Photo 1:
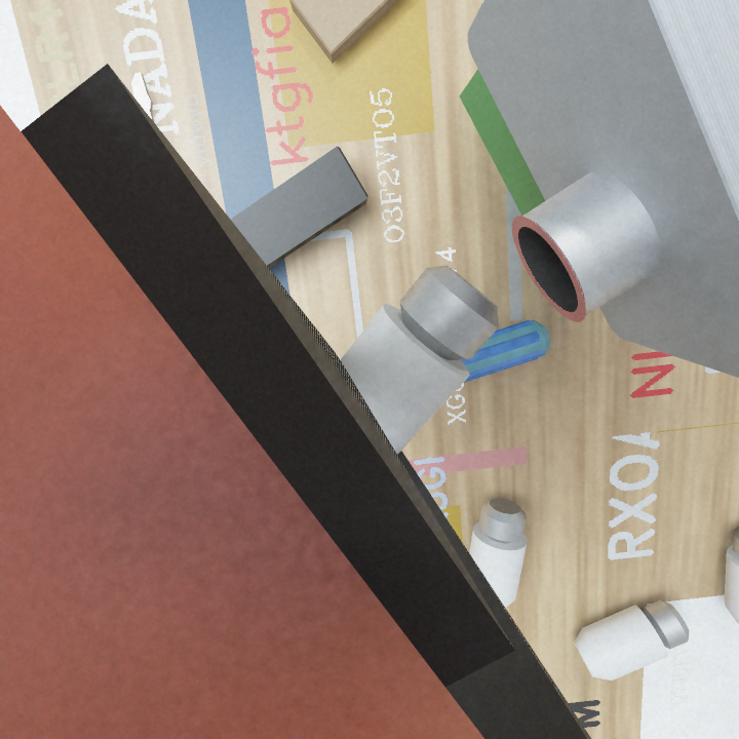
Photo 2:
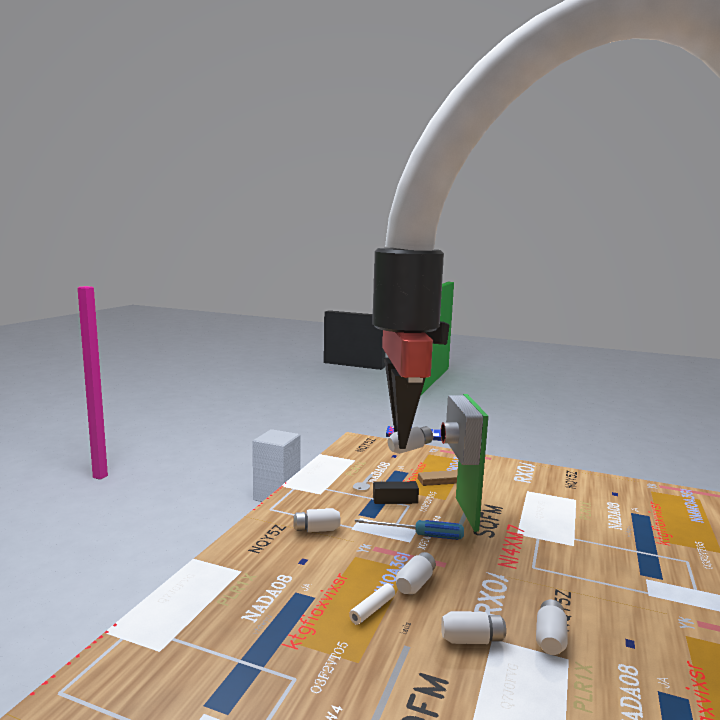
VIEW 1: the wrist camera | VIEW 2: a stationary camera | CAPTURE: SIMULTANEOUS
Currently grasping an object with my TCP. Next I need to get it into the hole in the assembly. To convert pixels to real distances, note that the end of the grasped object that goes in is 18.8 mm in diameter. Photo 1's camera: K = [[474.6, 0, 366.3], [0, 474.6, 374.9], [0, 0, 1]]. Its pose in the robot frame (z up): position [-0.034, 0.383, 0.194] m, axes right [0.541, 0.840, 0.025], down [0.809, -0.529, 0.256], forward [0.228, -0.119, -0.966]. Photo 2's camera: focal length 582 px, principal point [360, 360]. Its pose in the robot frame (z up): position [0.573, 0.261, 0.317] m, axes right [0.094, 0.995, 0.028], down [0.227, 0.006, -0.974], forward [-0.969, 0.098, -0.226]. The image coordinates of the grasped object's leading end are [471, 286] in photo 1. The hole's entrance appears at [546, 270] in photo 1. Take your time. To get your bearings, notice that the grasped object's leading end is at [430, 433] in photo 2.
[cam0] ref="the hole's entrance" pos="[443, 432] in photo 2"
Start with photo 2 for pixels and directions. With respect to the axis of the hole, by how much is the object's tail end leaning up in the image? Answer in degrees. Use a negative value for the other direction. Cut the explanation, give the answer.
-13
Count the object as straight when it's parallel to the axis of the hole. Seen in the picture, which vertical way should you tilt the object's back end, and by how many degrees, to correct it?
Up, 13°
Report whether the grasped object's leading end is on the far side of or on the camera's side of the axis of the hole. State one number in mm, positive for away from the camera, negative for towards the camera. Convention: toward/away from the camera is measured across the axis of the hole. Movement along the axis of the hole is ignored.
+5
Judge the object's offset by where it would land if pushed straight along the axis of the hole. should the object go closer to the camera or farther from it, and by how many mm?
closer to the camera, 5 mm
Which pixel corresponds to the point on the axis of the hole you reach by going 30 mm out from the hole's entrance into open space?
[415, 433]
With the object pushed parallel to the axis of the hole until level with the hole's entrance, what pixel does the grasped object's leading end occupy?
[442, 433]
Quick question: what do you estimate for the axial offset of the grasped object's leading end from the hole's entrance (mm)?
13 mm
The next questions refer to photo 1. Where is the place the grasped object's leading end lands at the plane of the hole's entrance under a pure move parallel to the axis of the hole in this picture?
[530, 248]
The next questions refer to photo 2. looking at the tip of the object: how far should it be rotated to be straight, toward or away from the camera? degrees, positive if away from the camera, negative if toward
-16°
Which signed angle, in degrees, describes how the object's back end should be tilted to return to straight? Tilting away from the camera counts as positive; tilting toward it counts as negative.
+16°
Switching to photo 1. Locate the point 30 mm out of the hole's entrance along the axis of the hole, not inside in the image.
[414, 353]
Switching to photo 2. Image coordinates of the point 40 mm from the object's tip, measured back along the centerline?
[397, 442]
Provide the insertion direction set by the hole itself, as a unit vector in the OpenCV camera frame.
[1.00, 0.01, 0.10]
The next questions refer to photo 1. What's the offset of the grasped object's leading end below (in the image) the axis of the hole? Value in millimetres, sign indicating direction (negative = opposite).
-5
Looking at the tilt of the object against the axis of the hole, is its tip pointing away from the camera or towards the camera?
towards
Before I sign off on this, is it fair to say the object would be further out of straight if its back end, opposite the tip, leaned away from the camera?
Yes
